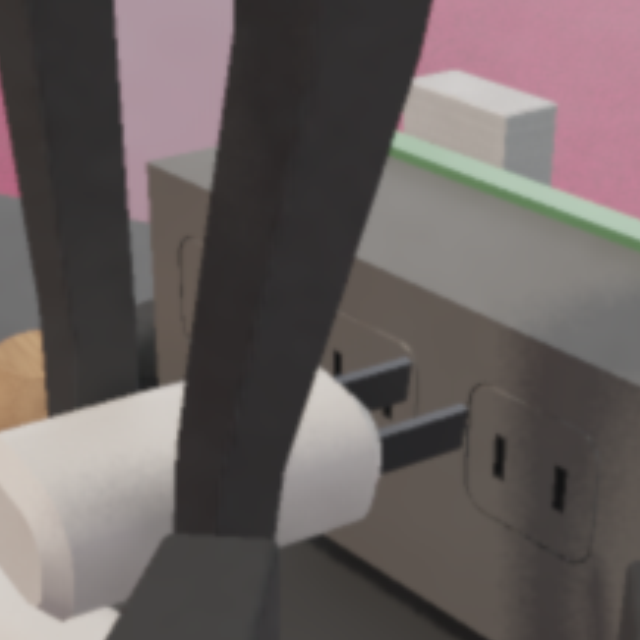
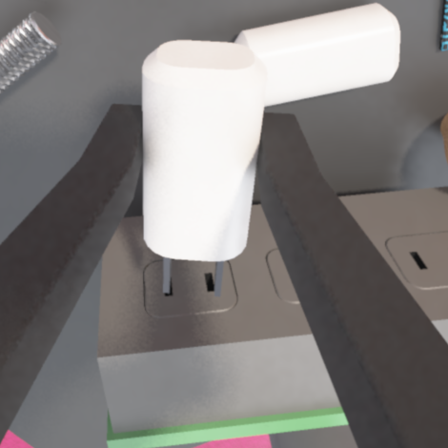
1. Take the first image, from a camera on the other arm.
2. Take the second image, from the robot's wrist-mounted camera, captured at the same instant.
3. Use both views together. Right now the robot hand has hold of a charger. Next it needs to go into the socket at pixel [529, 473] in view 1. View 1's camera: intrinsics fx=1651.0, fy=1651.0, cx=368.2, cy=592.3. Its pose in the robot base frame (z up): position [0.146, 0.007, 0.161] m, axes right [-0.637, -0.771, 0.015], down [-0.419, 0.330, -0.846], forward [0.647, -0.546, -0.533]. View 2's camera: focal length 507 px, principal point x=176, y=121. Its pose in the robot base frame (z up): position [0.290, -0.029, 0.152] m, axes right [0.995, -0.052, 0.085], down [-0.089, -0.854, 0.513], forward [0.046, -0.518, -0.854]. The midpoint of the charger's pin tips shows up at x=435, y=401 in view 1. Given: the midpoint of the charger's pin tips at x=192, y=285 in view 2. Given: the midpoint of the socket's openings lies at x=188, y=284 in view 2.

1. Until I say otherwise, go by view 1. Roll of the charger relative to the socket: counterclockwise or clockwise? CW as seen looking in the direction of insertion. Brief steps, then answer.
Across its leading end, its midline runs from x=432, y=420 to x=438, y=381
Matched to the socket, that would run from x=435, y=422 to x=436, y=380
So it's rolled about 9° clockwise
Final answer: clockwise

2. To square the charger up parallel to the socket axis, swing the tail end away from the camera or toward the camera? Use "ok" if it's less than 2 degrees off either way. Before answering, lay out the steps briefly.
If it were straight, the charger would be seen about 52° from end-on
It's seen about 57° from end-on
Its tail end leans 57 - 52 = 5° away from the camera, so its leading end points toward the camera
Final answer: toward

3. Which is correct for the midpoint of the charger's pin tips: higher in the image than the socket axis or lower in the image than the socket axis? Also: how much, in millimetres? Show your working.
Leading end at x=435, y=401, socket at x=529, y=473
Gap along the axis ≈ 19.5 mm
Pushed straight in, it lands at x=538, y=364
Its miss has a component of 97.8 px up in the image
Scale that way ≈ 6.91 px/mm
Offset = 97.8 / 6.91 = 14.2 mm
Final answer: higher, 14.2 mm

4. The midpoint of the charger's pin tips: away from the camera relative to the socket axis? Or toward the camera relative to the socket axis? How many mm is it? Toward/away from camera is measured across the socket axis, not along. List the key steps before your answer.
View 1: leading end at x=435, y=401, socket at x=529, y=473
View 2: leading end at x=192, y=285, socket at x=188, y=284
Let g be the gap along the axis, d the offset away from view 1's camera, and s the offset downward in view 1
s ≈ -14.2 mm
In view 1 it looks 8.1 mm out along the axis: 0.77 g + 0.64 d + 0.02 s = 8.1
In view 2 it looks 0.8 mm across the axis (right is positive): 0.78 d - 0.62 s = 0.8
Solving: g = 19.4 mm, d = -10.3 mm
Final answer: toward, 10.3 mm

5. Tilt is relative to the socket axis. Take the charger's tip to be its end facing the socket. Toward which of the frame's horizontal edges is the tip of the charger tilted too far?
Toward the bottom edge
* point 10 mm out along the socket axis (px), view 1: x=479, y=493
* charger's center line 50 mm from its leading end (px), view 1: x=105, y=504
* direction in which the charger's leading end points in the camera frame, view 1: [0.82, -0.30, 0.49]
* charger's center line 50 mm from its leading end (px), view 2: x=202, y=113
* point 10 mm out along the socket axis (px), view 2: x=187, y=260
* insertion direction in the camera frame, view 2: [0.05, 0.85, 0.52]
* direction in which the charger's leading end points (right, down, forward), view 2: [-0.03, 0.86, 0.50]
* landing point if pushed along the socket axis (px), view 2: x=194, y=334

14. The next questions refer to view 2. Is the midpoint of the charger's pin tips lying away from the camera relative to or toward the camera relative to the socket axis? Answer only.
toward

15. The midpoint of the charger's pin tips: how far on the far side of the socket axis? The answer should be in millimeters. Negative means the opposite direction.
-17.5

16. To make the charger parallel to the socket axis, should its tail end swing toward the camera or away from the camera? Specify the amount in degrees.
toward, 1 degree

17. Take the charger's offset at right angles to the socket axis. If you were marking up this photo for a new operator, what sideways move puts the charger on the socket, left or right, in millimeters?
Left, 0.9 mm

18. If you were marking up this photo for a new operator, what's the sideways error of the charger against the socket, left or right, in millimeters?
Right, 0.9 mm
